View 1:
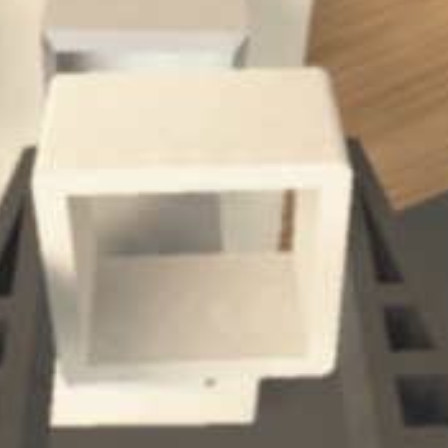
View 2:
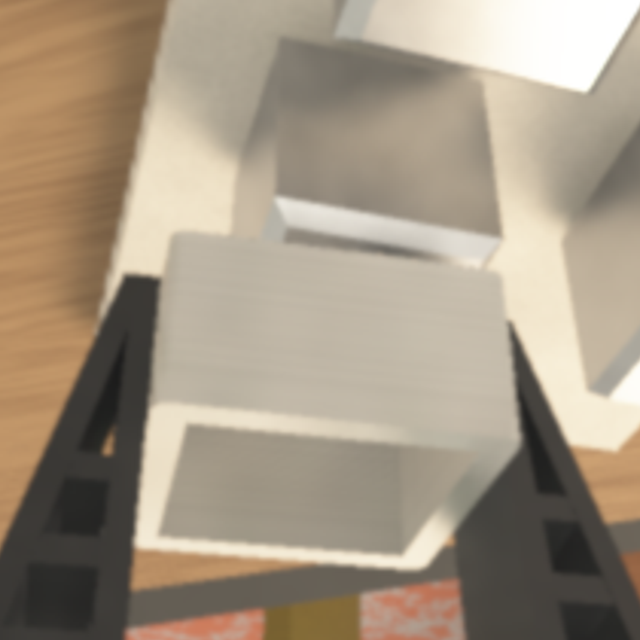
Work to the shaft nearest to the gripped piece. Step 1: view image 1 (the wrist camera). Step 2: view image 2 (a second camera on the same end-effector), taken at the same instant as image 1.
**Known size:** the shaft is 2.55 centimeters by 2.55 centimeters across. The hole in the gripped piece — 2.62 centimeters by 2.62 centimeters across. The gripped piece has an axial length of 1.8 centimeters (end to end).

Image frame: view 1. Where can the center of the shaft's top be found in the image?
[143, 120]
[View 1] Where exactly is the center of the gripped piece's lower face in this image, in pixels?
[193, 178]
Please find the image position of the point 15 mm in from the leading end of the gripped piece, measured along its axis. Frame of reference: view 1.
[195, 262]
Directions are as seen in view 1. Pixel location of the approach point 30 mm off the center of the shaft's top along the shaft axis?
[139, 302]
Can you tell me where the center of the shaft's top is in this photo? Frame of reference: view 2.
[357, 303]
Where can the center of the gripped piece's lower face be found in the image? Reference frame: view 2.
[309, 336]
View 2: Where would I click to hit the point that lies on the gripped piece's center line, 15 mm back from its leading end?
[307, 467]
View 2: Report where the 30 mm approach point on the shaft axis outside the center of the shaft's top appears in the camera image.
[363, 552]
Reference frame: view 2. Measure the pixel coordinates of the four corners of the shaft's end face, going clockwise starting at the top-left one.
[288, 226], [482, 261], [416, 369], [242, 342]
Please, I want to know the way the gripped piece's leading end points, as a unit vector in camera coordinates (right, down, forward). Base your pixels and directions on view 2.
[-0.01, -0.81, 0.59]
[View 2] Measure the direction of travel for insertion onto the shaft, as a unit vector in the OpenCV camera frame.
[-0.02, -0.77, 0.64]
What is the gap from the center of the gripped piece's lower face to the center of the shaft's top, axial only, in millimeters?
8 mm
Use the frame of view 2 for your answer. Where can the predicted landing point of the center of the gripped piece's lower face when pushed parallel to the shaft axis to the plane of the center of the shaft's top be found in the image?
[310, 278]
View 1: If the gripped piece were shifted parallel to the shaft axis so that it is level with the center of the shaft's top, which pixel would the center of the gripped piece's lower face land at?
[191, 138]
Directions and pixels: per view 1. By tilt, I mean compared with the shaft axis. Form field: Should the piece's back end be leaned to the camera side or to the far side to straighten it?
The back end should be leaned 4.1° to the far side.
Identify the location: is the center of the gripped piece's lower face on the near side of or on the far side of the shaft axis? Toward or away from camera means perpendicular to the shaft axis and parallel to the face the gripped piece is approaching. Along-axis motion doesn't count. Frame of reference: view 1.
far side
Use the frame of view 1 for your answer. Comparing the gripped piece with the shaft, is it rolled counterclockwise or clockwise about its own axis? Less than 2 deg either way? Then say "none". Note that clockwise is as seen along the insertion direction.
counterclockwise
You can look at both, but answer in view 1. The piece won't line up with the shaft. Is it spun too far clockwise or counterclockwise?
It's spun 3.4° too far counterclockwise.
